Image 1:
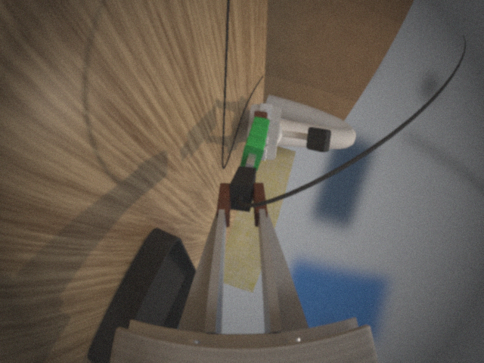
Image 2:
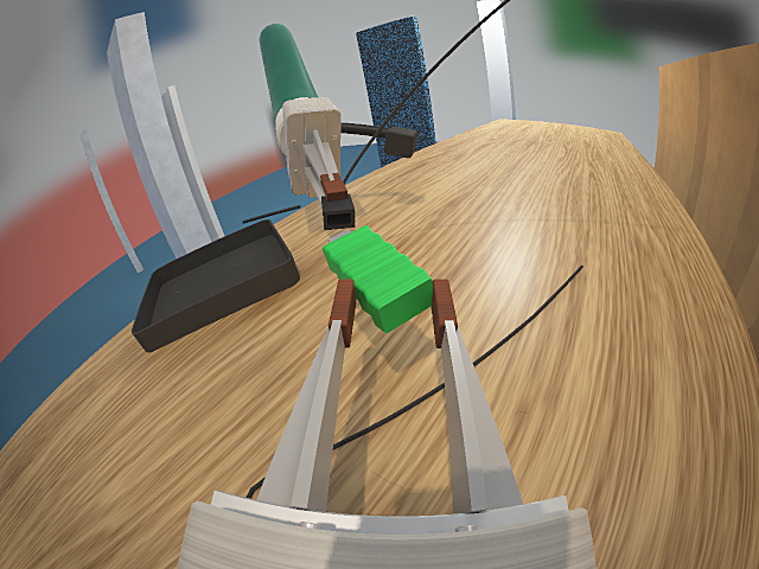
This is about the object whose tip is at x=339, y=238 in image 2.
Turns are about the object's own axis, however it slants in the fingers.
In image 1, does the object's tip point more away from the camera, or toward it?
Toward

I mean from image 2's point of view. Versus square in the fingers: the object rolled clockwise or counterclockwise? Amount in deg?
11° counterclockwise
